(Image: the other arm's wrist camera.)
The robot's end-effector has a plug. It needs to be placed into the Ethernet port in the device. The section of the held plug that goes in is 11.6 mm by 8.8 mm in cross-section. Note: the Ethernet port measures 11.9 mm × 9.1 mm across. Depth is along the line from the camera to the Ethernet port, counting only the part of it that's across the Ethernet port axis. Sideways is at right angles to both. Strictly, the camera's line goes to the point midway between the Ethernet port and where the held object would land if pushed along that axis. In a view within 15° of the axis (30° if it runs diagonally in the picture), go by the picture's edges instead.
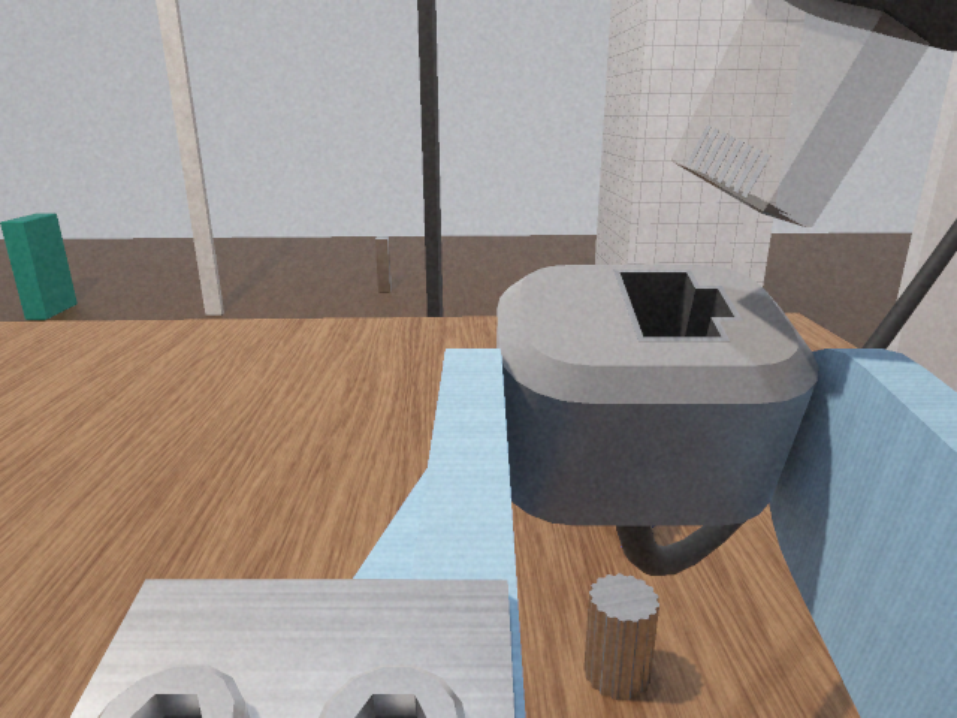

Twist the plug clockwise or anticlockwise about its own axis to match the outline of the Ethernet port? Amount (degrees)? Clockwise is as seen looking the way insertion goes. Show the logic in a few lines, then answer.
Across its tip, its midline runs from (694, 169) to (786, 222)
Matched to the Ethernet port, that would run from (714, 177) to (764, 213)
So it's rolled about 24° anticlockwise
Answer: clockwise, 24 deg

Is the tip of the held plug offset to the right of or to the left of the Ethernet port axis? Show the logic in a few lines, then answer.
Tip at (737, 193), Ethernet port at (666, 302)
Gap along the axis ≈ 10.6 mm
Pushed straight in, it lands at (711, 300)
Its miss has a component of 42.9 px to the right
Scale that way ≈ 10.94 px/mm
Offset = 42.9 / 10.94 = 3.9 mm
Answer: right

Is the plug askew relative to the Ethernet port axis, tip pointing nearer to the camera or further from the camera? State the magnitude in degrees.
nearer, 14 deg

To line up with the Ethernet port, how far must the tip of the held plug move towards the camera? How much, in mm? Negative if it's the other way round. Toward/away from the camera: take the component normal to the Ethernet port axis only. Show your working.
Tip at (737, 193), Ethernet port at (666, 302)
Gap along the axis ≈ 10.6 mm
Pushed straight in, it lands at (711, 300)
Its miss has a component of 10.1 px further from the camera
Scale that way ≈ 5.18 px/mm
Offset = 10.1 / 5.18 = 1.9 mm
Answer: 1.9
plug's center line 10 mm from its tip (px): (804, 76)
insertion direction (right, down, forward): [0.00, 0.81, 0.59]
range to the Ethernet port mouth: 6.5 cm
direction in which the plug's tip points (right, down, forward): [-0.36, 0.82, 0.45]
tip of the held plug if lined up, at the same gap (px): (687, 195)
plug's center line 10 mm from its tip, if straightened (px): (767, 69)
